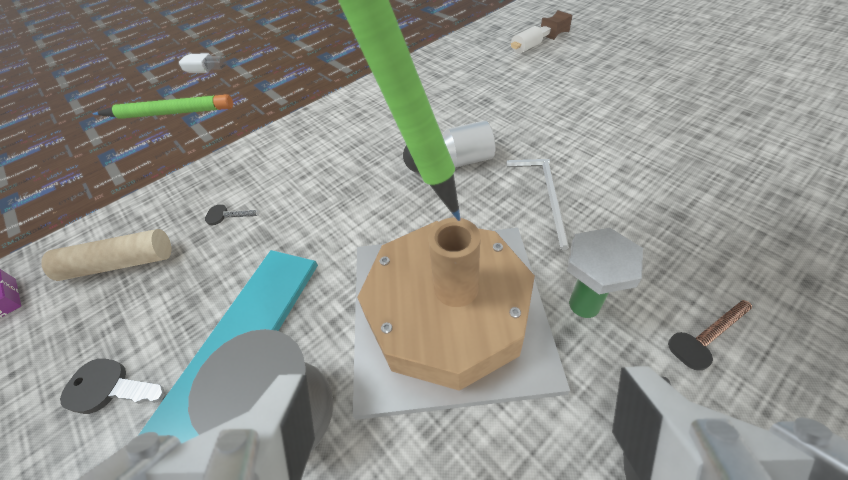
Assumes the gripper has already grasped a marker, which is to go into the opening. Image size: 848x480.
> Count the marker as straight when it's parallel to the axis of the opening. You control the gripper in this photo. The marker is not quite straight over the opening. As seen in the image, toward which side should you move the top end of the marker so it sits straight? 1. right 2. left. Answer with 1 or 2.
1
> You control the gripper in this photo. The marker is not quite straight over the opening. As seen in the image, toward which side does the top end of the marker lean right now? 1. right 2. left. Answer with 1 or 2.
2
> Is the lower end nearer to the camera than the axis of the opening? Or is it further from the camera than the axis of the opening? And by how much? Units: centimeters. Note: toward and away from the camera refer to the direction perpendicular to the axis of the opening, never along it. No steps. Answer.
0.36 cm further
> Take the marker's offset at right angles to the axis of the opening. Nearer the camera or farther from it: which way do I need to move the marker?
Nearer the camera.
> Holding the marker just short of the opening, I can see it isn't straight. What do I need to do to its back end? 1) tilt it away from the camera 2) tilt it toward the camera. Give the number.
2
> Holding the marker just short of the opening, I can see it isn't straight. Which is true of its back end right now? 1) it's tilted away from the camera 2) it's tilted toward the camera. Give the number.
1
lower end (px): (459, 220)
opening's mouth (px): (454, 236)
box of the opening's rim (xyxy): [437, 223, 471, 250]
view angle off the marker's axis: 51°
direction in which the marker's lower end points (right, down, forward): [0.37, 0.69, 0.63]
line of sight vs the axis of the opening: 40°
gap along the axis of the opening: 0.49 cm
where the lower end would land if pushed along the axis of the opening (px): (459, 229)
